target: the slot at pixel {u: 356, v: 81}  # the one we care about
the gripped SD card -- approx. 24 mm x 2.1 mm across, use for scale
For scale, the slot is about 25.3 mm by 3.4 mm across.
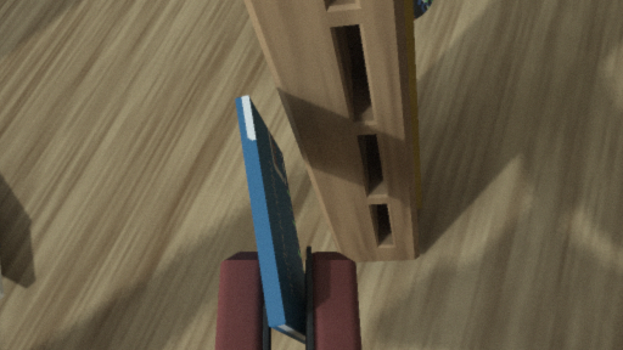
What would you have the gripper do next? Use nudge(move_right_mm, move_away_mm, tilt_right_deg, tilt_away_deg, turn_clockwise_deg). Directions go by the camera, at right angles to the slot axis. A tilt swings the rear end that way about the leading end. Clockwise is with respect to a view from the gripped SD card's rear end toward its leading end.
nudge(14.8, -11.0, -11, -5, 1)
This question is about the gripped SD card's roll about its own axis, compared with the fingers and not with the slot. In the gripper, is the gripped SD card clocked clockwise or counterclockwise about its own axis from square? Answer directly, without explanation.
counterclockwise
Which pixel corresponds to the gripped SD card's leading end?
(261, 127)
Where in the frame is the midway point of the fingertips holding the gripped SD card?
(288, 264)
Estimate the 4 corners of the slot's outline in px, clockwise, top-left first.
(334, 29), (359, 26), (374, 123), (354, 124)
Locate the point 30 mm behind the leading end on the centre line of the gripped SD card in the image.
(293, 320)
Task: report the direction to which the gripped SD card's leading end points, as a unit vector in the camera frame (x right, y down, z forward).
[-0.17, -0.86, 0.49]
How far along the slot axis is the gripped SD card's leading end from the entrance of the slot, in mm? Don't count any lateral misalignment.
1.8 mm
